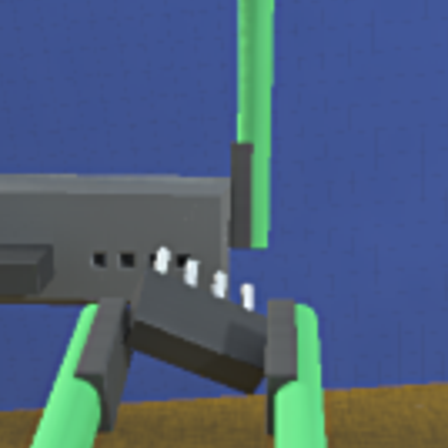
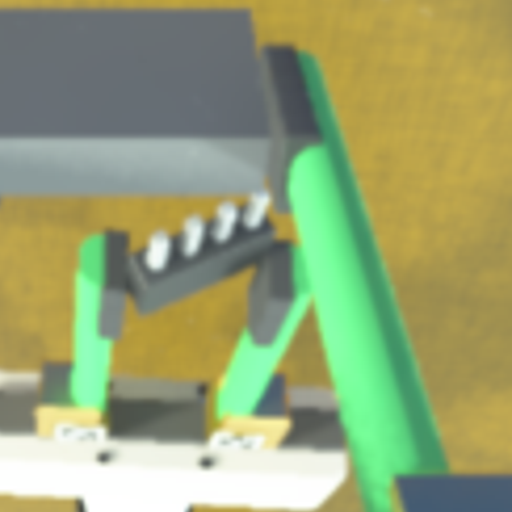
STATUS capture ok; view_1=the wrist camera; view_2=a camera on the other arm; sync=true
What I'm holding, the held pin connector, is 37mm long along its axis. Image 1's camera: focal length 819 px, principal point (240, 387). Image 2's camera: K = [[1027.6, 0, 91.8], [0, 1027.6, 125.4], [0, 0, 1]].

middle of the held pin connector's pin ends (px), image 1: (206, 270)
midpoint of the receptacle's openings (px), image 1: (140, 261)
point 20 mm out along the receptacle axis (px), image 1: (132, 279)
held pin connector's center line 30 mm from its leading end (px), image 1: (197, 340)
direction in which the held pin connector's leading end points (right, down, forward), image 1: [0.03, -0.65, 0.76]
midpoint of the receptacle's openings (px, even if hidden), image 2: (119, 121)
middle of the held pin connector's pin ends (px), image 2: (211, 215)
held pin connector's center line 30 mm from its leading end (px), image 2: (196, 264)
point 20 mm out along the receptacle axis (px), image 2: (118, 189)
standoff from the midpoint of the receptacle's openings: 24 mm
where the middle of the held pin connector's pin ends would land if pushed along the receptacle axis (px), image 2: (220, 135)
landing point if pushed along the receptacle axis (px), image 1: (208, 249)
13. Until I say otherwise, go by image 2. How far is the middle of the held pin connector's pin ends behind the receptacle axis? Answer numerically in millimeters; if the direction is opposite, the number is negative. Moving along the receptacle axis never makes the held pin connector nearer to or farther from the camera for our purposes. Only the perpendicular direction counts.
-2
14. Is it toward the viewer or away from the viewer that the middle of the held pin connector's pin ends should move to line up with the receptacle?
away
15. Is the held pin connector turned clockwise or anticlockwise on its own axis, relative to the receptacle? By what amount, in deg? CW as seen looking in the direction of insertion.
clockwise, 26 deg
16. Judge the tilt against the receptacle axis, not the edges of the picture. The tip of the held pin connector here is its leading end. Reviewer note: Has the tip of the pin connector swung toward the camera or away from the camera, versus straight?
The tip has swung 18° toward the camera.
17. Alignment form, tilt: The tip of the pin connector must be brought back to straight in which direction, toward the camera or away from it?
The tip must be brought back 18° away from the camera.
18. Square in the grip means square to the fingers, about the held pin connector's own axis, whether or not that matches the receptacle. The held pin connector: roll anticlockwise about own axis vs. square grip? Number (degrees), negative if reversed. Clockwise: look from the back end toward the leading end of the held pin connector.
-27
